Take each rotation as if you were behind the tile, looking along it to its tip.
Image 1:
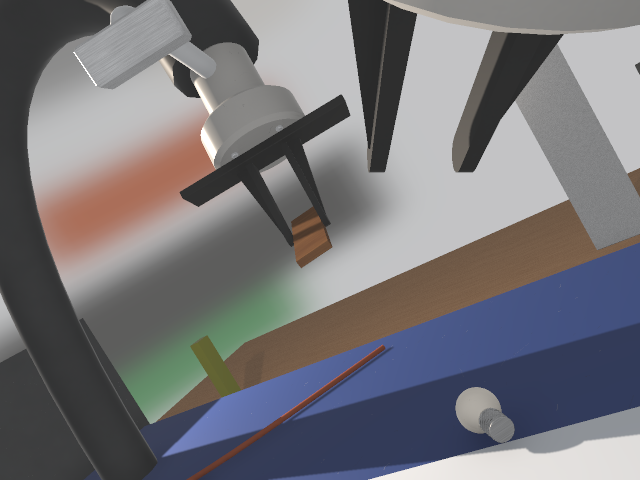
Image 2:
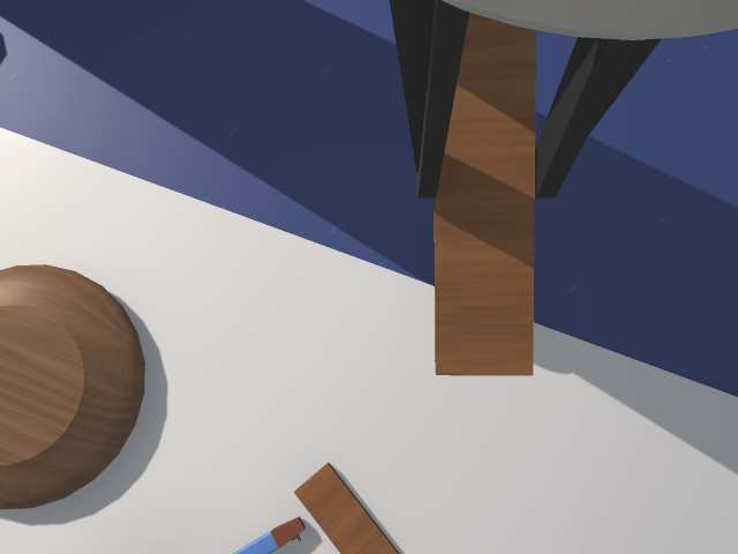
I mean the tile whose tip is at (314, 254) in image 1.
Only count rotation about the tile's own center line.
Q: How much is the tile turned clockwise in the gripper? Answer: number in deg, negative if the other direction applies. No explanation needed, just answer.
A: 4
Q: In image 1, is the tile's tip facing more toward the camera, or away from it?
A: Toward
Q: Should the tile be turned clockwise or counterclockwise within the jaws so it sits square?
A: Counterclockwise
